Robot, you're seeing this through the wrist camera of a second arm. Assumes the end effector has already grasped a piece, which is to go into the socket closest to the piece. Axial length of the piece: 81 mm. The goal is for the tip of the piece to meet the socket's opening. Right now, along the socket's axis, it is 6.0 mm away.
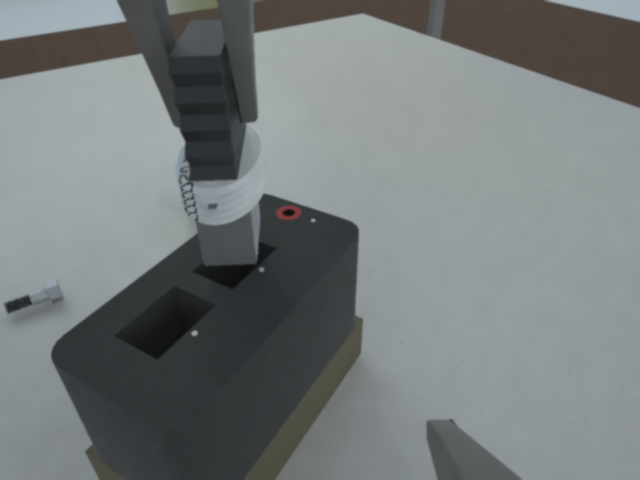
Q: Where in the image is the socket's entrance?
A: (235, 259)
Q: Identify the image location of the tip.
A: (234, 243)
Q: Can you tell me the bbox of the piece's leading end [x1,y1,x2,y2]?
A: [205, 222, 259, 265]
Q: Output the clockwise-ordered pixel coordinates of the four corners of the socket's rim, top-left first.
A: (191, 271), (237, 233), (277, 247), (232, 289)
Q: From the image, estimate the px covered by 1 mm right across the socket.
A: 2.5
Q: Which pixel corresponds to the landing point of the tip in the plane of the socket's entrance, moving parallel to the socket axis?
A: (235, 254)
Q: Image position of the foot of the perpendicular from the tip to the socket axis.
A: (233, 247)
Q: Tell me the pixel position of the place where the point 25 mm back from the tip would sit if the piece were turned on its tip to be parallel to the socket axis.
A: (226, 190)
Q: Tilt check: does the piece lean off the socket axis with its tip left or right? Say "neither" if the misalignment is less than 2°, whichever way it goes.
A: neither
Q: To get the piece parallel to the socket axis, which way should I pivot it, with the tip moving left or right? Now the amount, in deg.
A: 0°
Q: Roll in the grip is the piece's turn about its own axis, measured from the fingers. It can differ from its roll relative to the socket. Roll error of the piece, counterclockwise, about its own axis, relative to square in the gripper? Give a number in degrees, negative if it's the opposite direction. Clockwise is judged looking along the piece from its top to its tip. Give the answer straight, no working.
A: 0
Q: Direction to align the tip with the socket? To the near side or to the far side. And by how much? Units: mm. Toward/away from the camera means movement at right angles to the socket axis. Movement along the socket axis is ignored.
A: 3.1 mm to the near side
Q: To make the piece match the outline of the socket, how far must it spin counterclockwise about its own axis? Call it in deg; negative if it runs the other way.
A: -33
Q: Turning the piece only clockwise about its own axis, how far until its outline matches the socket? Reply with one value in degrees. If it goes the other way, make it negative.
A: 33
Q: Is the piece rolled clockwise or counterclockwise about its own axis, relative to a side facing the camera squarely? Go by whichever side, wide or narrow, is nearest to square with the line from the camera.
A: Clockwise
